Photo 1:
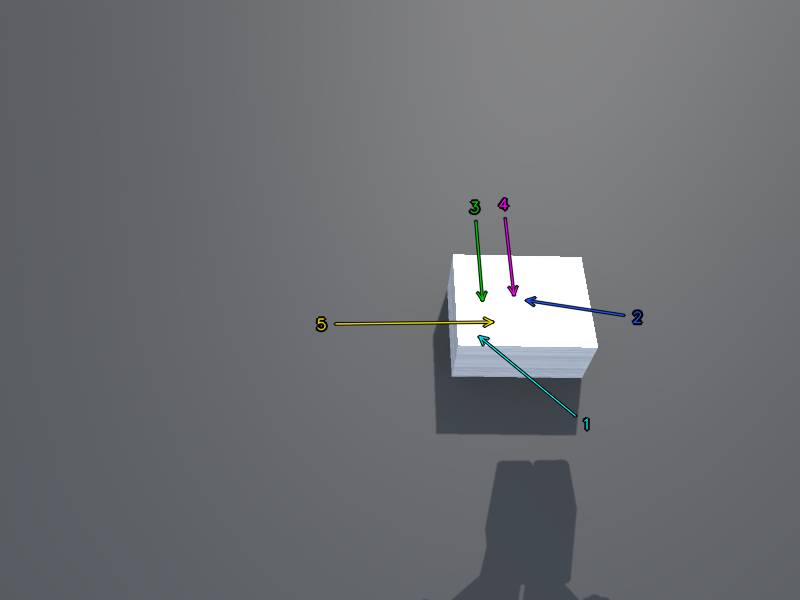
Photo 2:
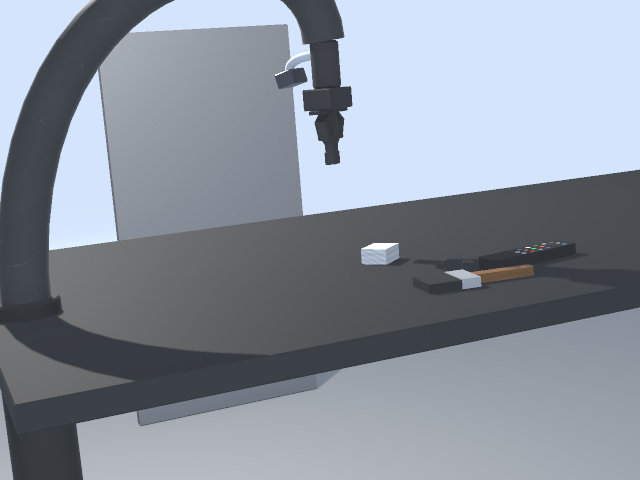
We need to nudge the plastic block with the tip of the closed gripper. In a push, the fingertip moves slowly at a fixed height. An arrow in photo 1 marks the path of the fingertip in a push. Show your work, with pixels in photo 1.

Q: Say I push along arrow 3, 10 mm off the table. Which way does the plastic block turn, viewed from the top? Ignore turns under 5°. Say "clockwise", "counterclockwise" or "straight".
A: Center of mass: [517, 316]
Path: [475, 221] to [482, 300]
Looking along the push, its line passes 12 mm right of the center of mass.
Pushing on the right turns it counterclockwise.
Answer: counterclockwise
